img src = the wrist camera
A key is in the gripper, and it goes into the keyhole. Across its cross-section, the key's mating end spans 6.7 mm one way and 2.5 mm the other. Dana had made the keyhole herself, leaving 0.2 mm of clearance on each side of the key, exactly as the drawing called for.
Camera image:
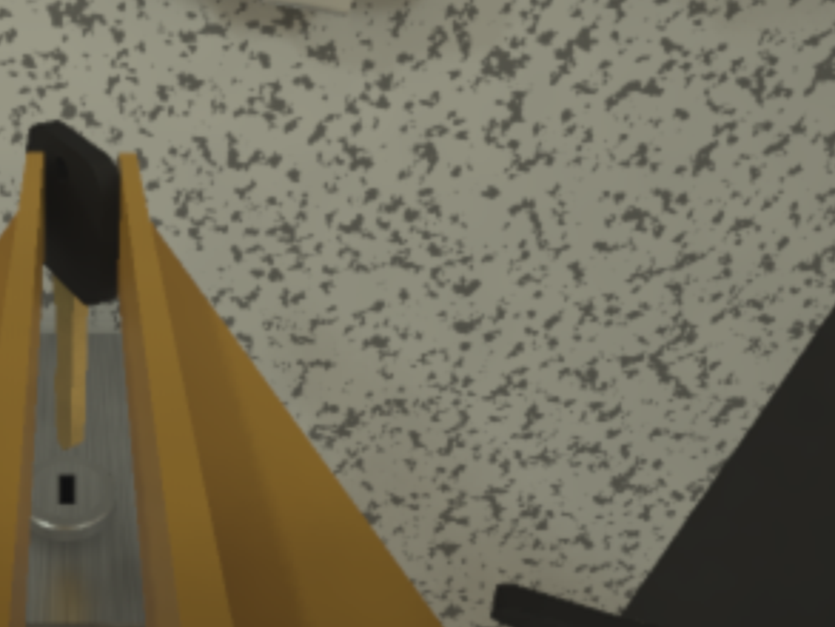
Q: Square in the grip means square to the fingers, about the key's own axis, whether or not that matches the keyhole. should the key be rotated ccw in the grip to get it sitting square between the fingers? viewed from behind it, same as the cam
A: no

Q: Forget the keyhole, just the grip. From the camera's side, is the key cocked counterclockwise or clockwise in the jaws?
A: counterclockwise

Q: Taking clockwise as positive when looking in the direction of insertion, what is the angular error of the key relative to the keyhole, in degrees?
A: -28°

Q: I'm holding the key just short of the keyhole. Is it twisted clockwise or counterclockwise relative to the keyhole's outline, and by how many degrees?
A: Counterclockwise, 28 degrees.

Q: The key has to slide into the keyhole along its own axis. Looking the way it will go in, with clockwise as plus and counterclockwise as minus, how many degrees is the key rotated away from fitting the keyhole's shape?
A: -28°

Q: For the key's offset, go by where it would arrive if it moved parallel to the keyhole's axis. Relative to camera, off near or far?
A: Near
